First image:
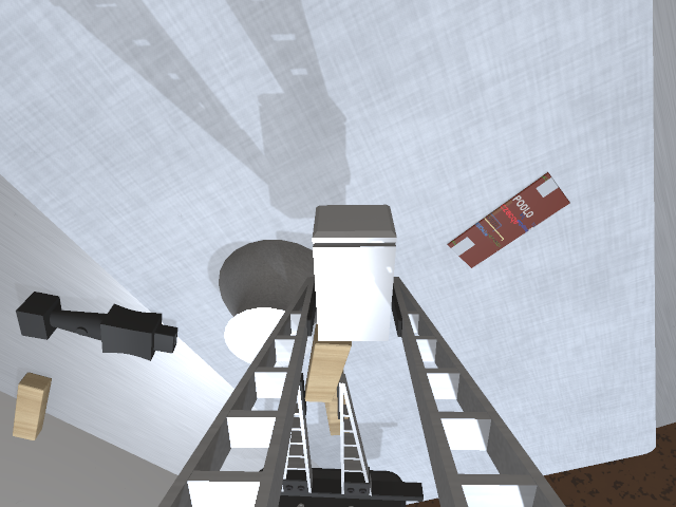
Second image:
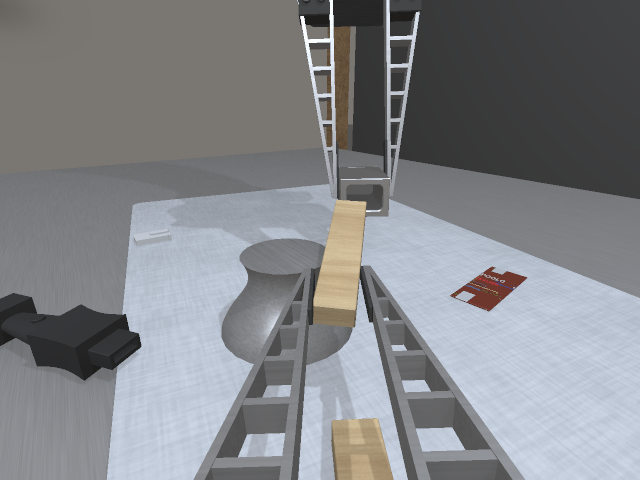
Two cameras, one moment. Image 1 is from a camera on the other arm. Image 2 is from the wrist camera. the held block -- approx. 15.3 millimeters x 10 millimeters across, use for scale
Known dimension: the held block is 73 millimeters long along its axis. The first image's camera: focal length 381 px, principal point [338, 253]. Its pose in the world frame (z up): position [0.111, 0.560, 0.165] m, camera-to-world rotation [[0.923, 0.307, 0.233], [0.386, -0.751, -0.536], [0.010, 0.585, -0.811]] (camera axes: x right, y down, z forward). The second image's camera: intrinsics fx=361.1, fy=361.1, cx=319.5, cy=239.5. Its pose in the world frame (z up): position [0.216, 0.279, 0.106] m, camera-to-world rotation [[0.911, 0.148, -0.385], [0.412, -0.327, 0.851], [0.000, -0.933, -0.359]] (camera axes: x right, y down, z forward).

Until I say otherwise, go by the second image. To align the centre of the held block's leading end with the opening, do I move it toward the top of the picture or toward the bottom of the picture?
up

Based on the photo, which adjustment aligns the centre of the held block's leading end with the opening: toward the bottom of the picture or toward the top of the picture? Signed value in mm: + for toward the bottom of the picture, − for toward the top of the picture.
-3

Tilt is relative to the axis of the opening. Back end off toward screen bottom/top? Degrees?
Toward screen bottom, 17.0°

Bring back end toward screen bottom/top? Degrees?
Toward screen top, 17.0°

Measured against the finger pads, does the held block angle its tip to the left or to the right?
right

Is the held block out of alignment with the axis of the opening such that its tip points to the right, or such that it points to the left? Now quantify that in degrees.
8.0° right

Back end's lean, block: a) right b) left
b
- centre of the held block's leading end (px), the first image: [333, 334]
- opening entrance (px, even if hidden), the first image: [352, 322]
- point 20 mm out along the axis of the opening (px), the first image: [352, 356]
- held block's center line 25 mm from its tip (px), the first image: [327, 358]
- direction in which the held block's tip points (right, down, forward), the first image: [0.13, -0.62, -0.77]
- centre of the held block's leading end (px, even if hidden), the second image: [351, 208]
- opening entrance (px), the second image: [364, 198]
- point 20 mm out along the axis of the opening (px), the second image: [369, 207]
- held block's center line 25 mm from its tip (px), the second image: [346, 237]
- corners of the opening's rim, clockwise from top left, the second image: [346, 185], [383, 185], [382, 210], [346, 211]
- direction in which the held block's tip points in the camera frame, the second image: [0.15, -0.59, 0.79]
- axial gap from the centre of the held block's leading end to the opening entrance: 10 mm
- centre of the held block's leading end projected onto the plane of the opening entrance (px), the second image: [349, 204]
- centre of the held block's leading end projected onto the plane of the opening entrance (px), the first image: [332, 316]

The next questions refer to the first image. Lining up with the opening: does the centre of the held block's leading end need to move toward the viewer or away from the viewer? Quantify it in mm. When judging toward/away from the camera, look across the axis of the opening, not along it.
3 mm toward

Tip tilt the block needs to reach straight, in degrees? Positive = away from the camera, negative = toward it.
+17.1°

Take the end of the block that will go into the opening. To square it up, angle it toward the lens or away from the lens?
Away from the lens
